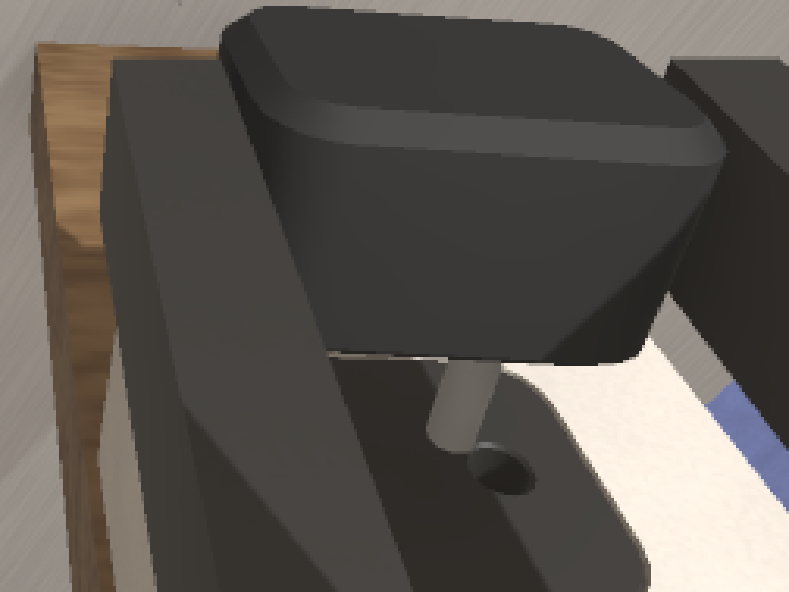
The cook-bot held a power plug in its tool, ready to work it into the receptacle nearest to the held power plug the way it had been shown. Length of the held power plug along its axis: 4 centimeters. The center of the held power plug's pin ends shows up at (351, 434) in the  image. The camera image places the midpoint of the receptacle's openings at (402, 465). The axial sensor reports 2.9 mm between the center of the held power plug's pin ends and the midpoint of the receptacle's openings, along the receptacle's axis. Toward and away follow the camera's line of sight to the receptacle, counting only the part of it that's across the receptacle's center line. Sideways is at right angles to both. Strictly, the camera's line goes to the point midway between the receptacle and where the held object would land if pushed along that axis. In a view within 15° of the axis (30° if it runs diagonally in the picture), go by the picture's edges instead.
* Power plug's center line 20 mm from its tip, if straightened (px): (399, 270)
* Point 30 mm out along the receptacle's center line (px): (486, 213)
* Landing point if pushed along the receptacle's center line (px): (344, 455)
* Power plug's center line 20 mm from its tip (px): (402, 264)

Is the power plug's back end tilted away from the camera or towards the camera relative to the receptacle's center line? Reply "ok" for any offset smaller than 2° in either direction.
Away

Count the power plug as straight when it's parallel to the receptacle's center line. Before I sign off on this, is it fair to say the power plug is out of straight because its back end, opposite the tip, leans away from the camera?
Yes

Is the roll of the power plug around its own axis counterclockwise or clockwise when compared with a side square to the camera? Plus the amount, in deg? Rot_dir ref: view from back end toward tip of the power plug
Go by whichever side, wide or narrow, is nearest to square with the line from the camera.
Counterclockwise, 28°

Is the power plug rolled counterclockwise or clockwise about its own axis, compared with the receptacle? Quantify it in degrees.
0°

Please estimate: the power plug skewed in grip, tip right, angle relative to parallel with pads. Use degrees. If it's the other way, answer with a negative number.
-4
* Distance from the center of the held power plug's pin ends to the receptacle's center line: 5 mm
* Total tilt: 3°
